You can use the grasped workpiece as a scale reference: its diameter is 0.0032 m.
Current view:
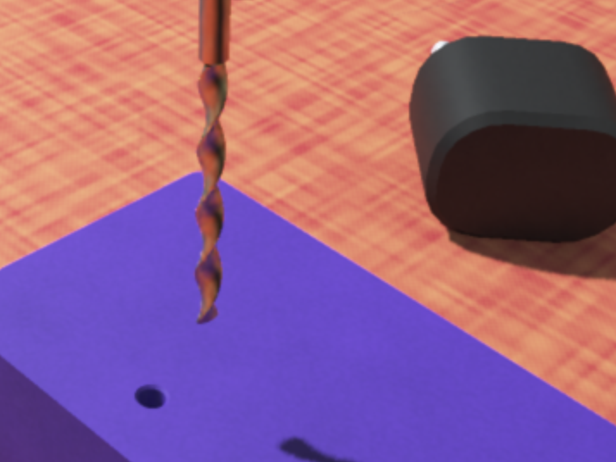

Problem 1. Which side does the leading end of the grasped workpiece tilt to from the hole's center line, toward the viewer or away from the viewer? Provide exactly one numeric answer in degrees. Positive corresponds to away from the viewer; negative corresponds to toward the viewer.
-2
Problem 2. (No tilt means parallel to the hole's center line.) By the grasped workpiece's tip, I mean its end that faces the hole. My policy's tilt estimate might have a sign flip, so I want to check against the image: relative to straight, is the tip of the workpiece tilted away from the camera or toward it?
The tip is tilted toward the camera.
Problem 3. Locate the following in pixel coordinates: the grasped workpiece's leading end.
[207, 317]
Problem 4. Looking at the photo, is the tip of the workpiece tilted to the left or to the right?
To the right.
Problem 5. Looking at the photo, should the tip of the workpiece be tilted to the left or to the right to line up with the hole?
To the left.
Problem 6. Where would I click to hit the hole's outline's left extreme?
[137, 395]
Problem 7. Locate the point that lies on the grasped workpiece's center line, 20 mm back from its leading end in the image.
[210, 170]
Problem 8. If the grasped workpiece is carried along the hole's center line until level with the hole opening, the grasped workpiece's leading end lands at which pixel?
[197, 403]
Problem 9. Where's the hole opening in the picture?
[152, 396]
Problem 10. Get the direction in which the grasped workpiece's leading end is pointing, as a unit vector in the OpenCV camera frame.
[0.00, 0.83, 0.56]
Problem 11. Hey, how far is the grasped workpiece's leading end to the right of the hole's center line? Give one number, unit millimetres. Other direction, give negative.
6
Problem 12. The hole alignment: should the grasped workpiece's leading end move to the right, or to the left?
left
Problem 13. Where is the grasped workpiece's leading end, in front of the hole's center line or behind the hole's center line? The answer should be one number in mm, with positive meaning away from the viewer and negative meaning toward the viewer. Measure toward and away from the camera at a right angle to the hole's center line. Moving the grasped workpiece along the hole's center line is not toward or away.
0
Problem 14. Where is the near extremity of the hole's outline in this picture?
[150, 406]
